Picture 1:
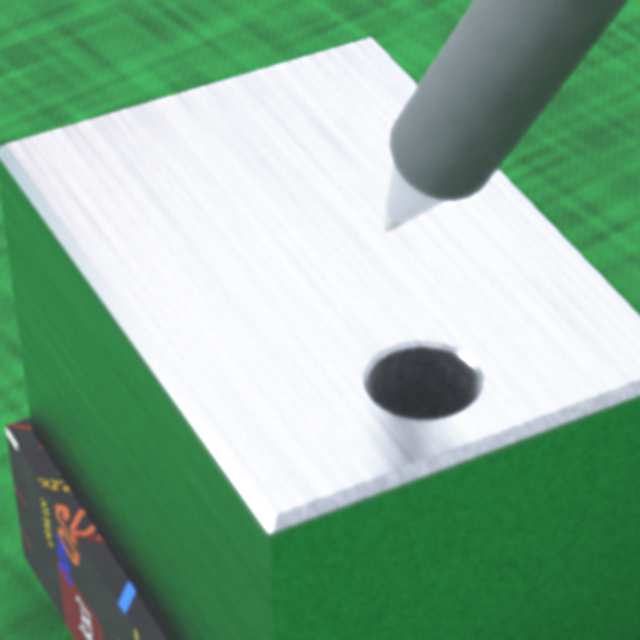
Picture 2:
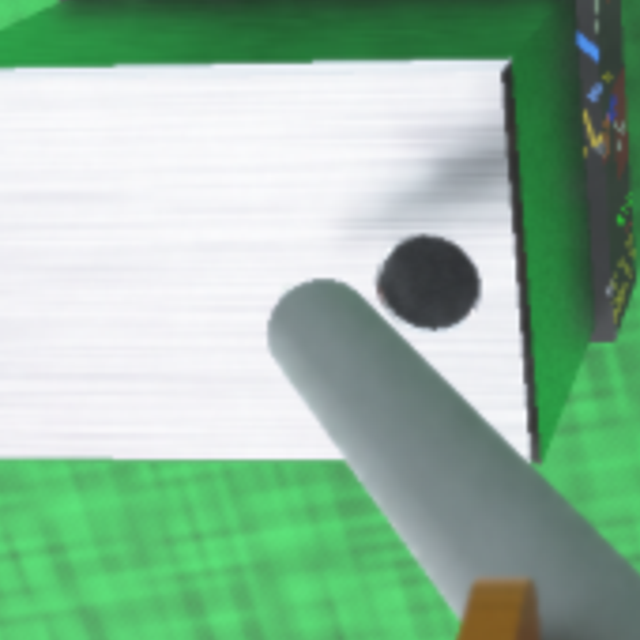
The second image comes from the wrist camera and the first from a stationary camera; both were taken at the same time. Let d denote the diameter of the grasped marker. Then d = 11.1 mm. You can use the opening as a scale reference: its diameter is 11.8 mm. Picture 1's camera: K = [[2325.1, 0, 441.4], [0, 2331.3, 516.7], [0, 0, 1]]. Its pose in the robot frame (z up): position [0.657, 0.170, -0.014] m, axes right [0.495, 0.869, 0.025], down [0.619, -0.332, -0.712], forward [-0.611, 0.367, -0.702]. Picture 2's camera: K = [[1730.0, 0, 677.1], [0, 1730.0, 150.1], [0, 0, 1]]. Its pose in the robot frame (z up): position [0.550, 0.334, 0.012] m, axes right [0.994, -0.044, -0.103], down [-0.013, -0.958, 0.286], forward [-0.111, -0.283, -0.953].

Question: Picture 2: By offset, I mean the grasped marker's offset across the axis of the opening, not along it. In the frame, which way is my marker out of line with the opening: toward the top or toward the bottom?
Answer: top

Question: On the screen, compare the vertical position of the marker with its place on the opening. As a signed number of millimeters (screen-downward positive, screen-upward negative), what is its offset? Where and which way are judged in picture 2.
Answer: -2.5 mm

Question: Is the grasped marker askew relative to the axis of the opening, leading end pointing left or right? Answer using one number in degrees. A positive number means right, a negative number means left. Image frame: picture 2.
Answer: -30

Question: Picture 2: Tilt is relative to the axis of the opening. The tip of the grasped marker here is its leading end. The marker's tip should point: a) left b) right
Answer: b

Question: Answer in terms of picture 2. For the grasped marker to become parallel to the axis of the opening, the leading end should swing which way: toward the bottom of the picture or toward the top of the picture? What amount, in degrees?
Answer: 6° up

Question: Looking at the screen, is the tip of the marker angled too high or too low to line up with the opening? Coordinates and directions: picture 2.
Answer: Too low

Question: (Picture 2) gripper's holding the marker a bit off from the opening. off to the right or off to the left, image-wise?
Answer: to the left

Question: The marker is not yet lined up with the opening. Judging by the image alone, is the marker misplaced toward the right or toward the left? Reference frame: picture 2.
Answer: Toward the left
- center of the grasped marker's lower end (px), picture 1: (386, 227)
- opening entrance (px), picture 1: (423, 379)
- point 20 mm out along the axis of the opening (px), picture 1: (427, 226)
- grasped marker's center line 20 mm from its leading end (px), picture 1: (450, 138)
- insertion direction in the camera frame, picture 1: [-0.02, 0.71, 0.70]
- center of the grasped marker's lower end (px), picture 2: (285, 289)
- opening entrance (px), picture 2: (428, 285)
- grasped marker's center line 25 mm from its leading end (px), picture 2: (337, 350)
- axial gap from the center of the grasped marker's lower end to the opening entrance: 9.3 mm
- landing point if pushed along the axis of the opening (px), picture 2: (310, 261)
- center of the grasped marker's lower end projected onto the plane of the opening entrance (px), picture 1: (386, 295)
